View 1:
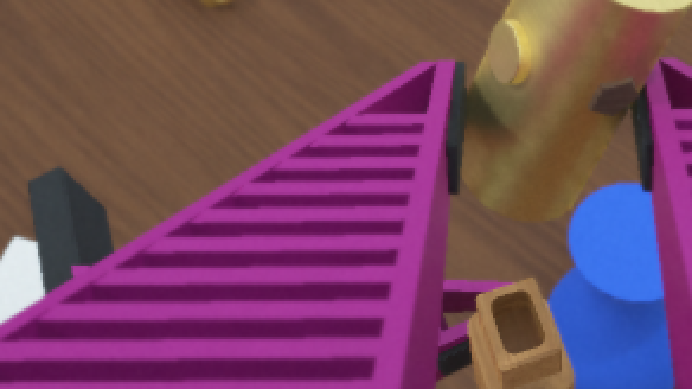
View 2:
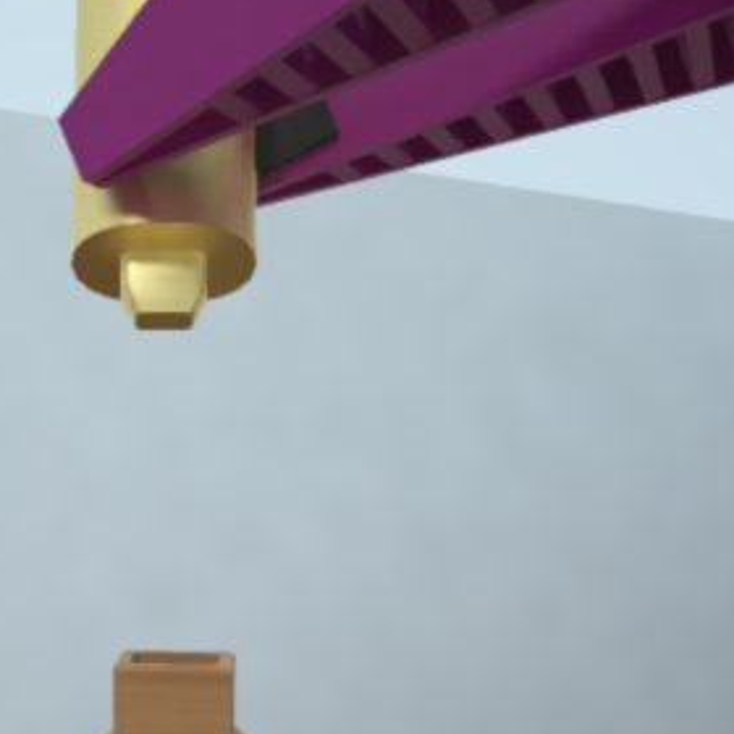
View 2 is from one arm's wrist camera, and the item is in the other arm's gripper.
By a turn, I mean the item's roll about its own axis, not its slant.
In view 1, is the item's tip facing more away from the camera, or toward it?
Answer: away

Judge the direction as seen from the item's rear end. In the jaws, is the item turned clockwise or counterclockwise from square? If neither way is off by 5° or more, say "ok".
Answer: counterclockwise

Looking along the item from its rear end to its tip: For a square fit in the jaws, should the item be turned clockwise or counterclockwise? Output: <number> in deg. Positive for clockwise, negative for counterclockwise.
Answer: +24

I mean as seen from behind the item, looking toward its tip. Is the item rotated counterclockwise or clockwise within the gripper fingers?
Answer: counterclockwise
